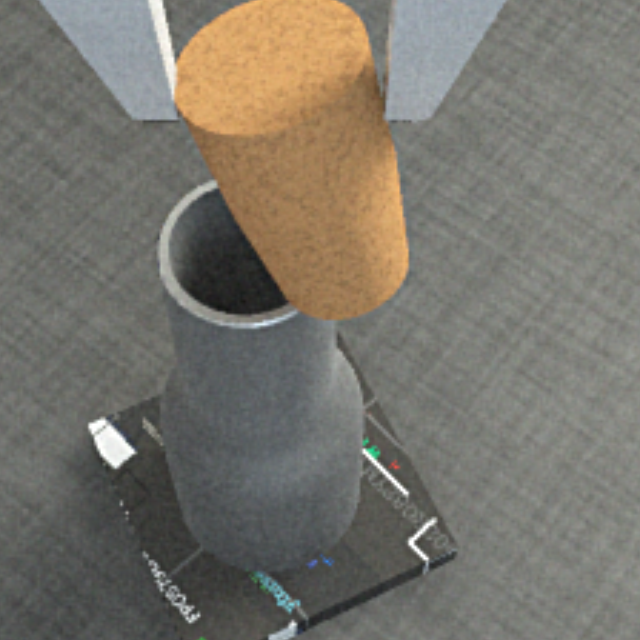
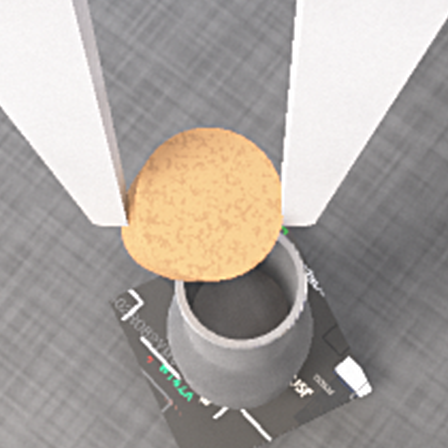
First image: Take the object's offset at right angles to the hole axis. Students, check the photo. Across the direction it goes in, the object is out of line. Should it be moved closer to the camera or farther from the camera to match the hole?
Farther
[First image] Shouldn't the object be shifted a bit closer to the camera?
No
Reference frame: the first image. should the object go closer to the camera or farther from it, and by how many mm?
farther from the camera, 10.4 mm
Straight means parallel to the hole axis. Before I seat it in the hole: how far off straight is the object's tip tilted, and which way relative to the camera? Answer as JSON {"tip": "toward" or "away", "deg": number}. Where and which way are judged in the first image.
{"tip": "toward", "deg": 9}
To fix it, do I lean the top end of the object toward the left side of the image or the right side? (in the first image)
Right side
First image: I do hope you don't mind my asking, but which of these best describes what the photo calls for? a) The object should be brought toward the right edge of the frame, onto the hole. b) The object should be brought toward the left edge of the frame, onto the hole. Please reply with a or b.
b
